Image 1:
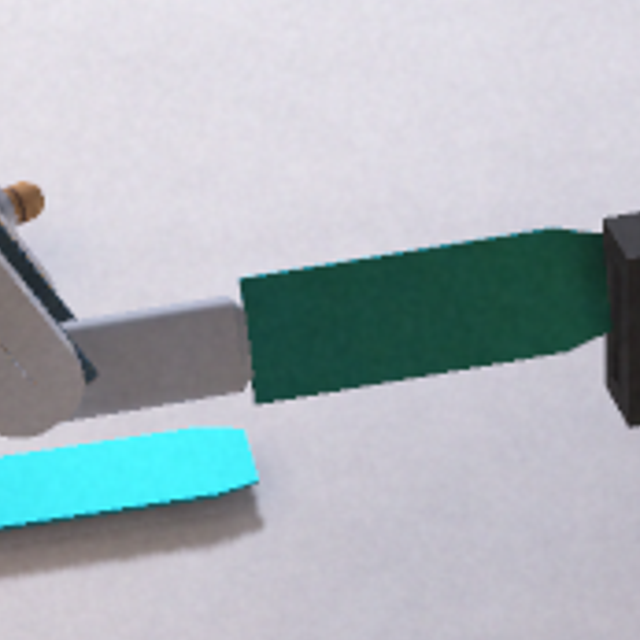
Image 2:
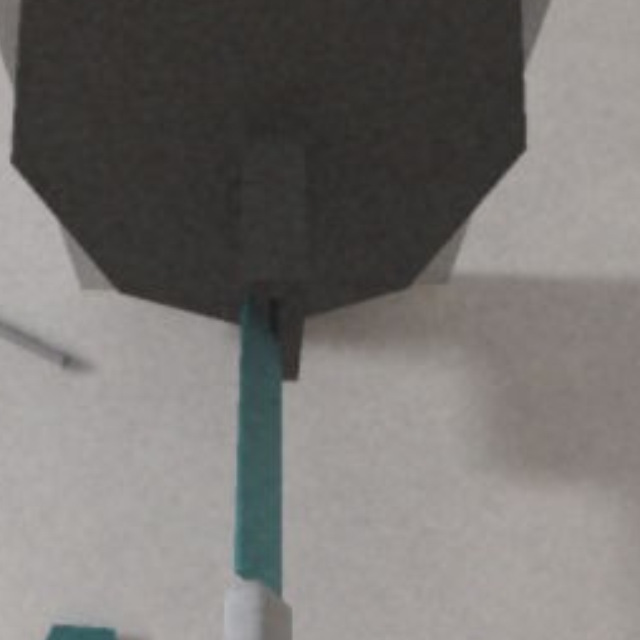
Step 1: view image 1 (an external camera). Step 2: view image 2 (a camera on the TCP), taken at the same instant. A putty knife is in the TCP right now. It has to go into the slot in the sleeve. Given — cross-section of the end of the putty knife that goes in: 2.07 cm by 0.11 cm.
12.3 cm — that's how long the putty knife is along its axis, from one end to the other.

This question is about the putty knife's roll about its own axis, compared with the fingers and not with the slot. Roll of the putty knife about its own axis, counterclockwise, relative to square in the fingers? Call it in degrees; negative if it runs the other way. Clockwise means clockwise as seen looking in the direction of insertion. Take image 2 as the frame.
21
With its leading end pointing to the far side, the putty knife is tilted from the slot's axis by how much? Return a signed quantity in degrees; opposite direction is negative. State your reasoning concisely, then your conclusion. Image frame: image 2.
If it were straight, the putty knife would be seen about 49° from end-on
It's seen about 48° from end-on
Its rear end leans 49 - 48 = 1° to the near side, so its leading end points to the far side
=> 1
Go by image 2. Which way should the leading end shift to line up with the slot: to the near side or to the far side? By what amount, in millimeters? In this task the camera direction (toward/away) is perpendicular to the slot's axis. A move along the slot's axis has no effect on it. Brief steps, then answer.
Image 2: leading end at (263, 317), slot at (272, 336)
Image 1: leading end at (606, 282), slot at (616, 323)
Let g be the gap along the axis, d the offset away from image 2's camera, and s the offset to the right in image 2
s ≈ -1.9 mm
In image 2 it looks -3.9 mm out along the axis: 0.77 g + 0.64 d + 0.01 s = -3.9
In image 1 it looks -6.9 mm across the axis (down is positive): 0.83 d + 0.56 s = -6.9
Solving: g = 0.8 mm, d = -7.0 mm
=> Far side, 7.0 mm
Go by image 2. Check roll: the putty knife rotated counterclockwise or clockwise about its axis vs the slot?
Counterclockwise
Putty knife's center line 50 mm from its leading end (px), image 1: (307, 331)
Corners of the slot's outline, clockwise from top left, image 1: (613, 263), (617, 270), (618, 382), (614, 375)
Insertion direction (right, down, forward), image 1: [0.96, -0.16, 0.24]
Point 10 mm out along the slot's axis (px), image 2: (272, 374)
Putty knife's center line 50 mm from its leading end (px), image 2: (260, 538)
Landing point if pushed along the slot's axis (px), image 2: (263, 314)
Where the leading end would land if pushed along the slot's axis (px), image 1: (611, 281)
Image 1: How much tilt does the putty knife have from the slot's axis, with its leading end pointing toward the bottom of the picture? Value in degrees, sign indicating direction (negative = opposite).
1
